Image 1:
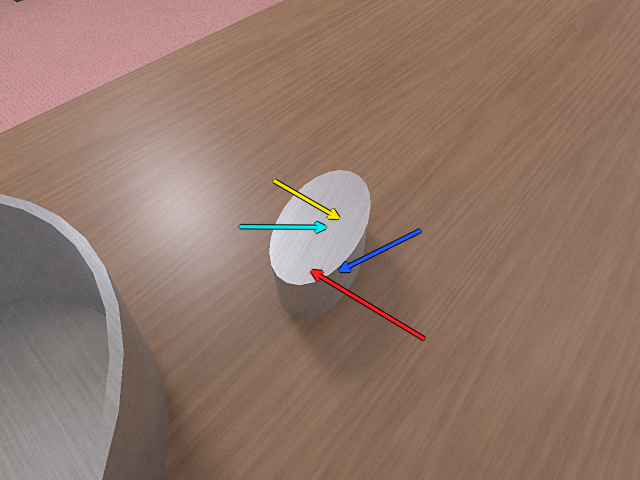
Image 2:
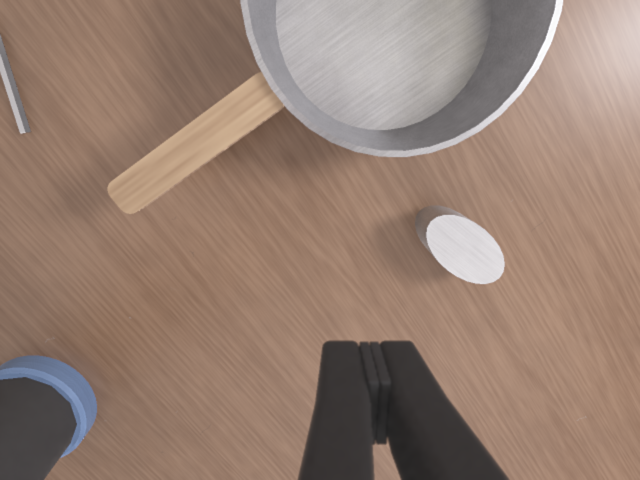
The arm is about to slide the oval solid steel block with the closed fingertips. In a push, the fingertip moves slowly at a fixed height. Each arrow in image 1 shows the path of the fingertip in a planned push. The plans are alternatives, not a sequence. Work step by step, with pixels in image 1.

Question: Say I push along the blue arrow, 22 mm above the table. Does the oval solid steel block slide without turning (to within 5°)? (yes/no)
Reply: Center of mass: (322, 242)
Path: (419, 230) to (340, 270)
Looking along the push, its line passes 20 mm left of the center of mass.
Pushing on the left turns it clockwise.
Answer: no

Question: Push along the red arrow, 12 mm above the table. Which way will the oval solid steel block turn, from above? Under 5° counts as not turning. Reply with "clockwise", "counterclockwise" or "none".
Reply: Center of mass: (322, 242)
Path: (423, 338) to (312, 271)
Looking along the push, its line passes 14 mm left of the center of mass.
Pushing on the left turns it clockwise.
Answer: clockwise
